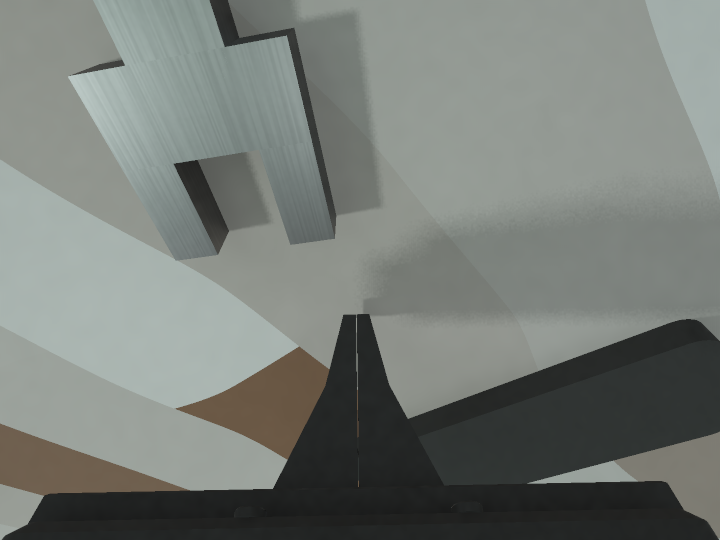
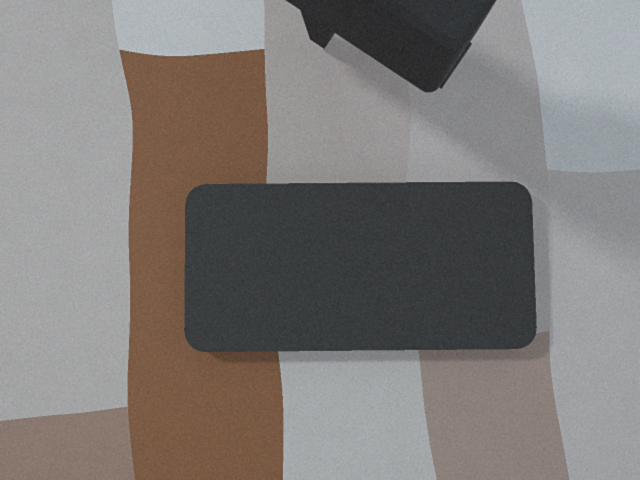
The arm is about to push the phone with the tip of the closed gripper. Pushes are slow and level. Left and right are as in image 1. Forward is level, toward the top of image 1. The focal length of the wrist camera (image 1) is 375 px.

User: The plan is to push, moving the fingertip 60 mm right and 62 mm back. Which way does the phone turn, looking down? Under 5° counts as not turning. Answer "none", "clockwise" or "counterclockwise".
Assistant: none
